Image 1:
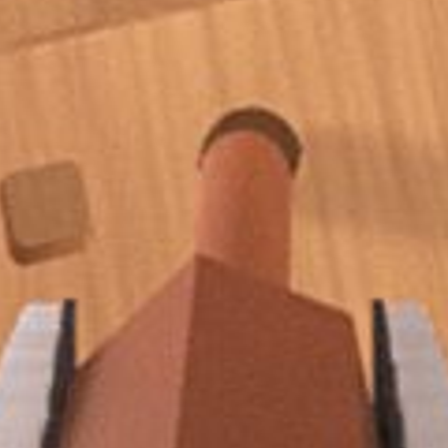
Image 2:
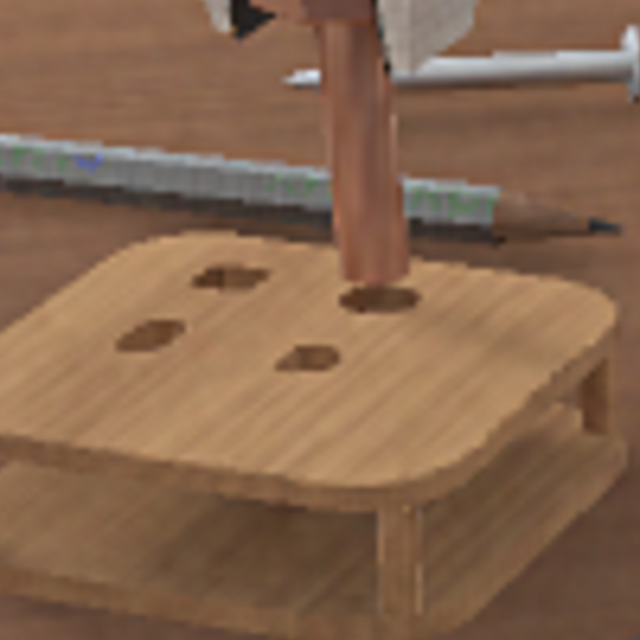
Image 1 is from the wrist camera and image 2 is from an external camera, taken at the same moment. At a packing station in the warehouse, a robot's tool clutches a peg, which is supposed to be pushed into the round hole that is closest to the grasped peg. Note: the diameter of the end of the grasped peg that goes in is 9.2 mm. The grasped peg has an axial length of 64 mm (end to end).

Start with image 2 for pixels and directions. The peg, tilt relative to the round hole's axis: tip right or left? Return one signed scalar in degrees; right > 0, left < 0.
2
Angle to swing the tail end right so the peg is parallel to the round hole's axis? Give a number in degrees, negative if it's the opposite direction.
2
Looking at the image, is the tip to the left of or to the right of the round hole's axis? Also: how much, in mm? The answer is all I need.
0 mm
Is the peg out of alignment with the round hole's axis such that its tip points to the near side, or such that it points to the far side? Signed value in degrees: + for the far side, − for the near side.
-2
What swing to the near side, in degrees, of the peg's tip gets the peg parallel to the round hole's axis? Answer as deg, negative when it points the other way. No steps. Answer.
-2
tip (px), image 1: [245, 180]
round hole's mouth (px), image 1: [251, 164]
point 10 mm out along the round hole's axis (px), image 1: [253, 216]
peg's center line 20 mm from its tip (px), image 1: [238, 298]
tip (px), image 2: [374, 273]
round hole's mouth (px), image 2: [380, 299]
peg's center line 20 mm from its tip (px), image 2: [360, 125]
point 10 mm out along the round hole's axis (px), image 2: [375, 227]
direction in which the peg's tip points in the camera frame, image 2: [0.01, 0.88, 0.47]
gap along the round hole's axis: 3 mm
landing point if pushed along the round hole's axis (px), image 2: [376, 298]
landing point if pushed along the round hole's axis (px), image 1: [244, 163]
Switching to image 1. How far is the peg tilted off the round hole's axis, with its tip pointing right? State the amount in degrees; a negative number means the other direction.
3
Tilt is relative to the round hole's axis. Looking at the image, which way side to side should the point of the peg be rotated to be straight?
Left
